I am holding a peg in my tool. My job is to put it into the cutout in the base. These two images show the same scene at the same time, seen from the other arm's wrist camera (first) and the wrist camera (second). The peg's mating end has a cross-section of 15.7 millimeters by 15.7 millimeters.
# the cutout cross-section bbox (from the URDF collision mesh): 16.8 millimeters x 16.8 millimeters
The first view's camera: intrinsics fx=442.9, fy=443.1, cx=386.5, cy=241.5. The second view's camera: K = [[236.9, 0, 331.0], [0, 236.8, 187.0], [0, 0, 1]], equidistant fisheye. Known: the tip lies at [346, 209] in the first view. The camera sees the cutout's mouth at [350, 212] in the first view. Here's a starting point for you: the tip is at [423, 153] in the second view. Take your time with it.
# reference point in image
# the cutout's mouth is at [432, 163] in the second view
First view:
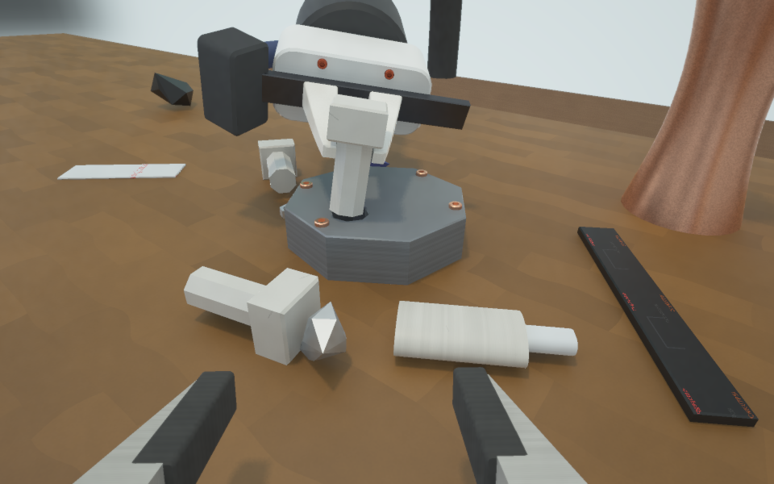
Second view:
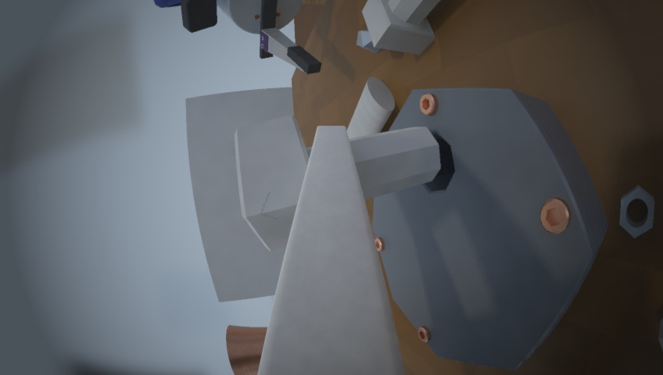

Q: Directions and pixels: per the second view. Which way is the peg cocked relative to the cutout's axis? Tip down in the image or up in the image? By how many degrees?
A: 7.2 degrees up
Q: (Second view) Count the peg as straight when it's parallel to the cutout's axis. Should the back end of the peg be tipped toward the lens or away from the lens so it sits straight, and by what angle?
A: Toward the lens, 5.0°
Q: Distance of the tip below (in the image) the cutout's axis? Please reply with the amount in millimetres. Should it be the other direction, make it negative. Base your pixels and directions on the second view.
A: -3
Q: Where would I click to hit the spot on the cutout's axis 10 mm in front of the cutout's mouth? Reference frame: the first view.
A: [349, 193]
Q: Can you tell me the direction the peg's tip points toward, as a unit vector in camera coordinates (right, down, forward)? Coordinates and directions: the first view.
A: [-0.16, 0.88, 0.45]
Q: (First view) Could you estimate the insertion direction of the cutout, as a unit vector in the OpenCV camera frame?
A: [-0.02, 0.87, 0.50]
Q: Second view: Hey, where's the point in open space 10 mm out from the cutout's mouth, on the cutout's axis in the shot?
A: [405, 165]
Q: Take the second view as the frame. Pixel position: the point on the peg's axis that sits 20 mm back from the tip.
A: [361, 167]
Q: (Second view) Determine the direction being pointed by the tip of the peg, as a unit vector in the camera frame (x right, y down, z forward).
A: [0.95, -0.24, 0.18]
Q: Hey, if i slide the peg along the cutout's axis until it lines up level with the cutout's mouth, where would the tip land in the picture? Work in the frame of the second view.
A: [430, 152]
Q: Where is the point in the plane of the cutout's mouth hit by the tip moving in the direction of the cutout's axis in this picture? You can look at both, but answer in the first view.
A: [346, 214]
